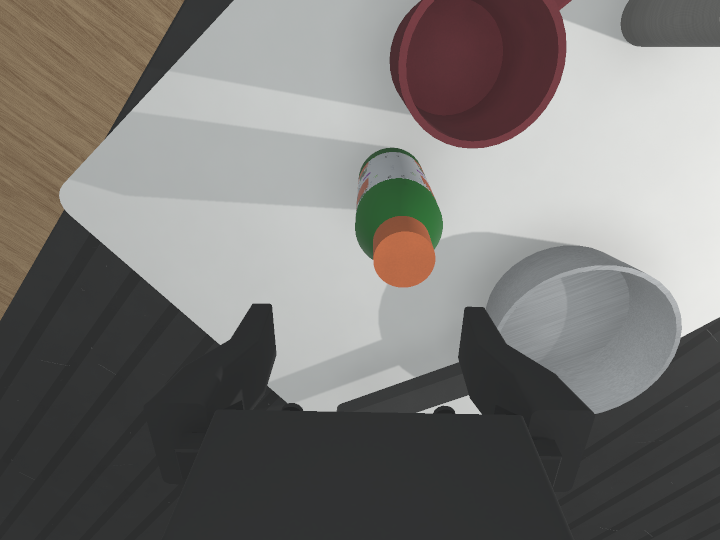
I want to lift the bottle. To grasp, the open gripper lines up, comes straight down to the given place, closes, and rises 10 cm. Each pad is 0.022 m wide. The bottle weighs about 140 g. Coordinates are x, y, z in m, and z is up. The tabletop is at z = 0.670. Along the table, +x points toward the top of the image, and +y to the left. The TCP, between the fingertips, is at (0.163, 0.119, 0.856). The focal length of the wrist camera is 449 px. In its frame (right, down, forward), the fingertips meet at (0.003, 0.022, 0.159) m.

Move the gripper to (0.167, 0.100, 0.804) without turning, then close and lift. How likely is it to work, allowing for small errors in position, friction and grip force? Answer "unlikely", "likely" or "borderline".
borderline

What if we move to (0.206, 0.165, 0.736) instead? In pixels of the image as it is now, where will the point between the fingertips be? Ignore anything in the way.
(284, 142)

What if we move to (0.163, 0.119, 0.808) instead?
(367, 271)

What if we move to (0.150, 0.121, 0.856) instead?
(361, 362)

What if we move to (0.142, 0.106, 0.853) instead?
(401, 375)
